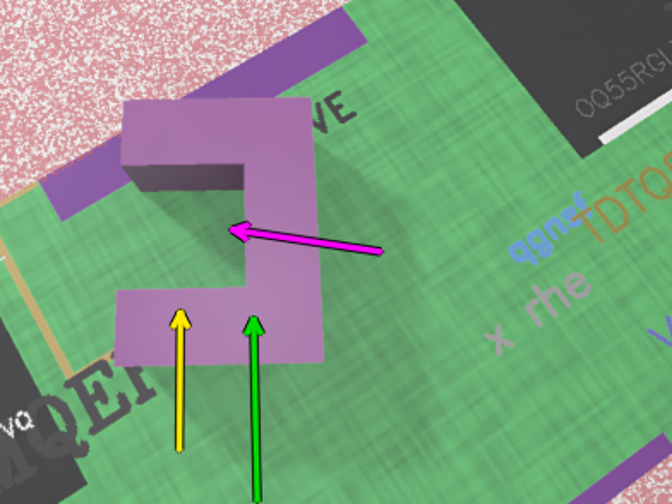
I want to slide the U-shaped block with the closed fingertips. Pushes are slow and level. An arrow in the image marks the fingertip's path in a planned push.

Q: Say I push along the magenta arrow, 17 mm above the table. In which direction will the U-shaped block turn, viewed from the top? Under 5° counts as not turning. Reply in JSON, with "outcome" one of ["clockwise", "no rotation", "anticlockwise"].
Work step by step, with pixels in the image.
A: The push goes from (379, 251) to (233, 229).
In the image, it goes mostly left.
The center of mass is at (234, 233).
The push's line passes through the center of mass.
Pushing left, through the center of mass, slides it with almost no turn.
Answer: {"outcome": "no rotation"}
